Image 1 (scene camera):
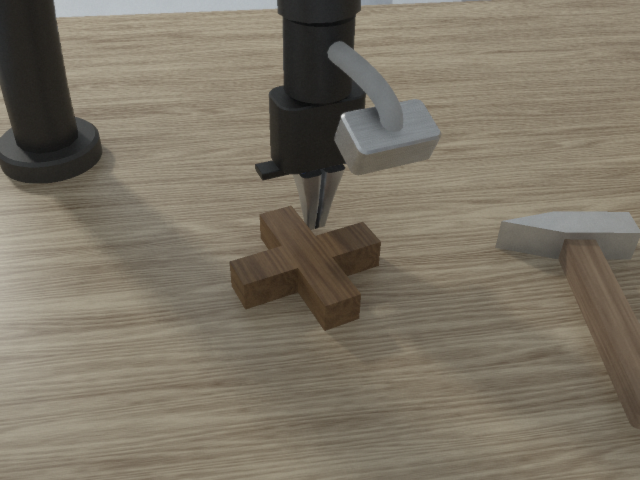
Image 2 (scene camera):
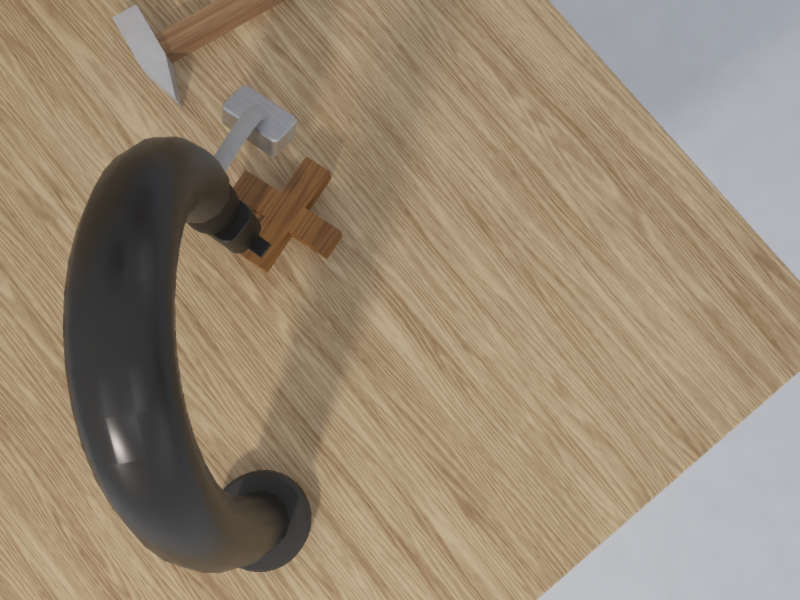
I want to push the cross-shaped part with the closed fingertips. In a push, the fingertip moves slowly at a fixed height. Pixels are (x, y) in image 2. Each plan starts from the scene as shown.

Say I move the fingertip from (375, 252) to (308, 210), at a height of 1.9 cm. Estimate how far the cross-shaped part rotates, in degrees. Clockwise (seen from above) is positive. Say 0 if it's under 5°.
-12

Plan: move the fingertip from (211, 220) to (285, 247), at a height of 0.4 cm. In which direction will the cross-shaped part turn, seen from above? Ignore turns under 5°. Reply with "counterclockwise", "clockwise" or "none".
counterclockwise

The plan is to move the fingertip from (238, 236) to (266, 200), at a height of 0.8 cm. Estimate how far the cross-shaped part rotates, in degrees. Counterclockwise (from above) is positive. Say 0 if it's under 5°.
-20

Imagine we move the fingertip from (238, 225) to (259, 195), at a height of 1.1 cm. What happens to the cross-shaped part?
It slides, and turns clockwise by about 20° (seen from above).

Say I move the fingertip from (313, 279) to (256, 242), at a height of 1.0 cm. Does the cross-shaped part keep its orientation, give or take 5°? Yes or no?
No

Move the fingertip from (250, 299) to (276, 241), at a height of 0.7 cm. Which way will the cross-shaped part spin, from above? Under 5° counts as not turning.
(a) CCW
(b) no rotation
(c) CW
b
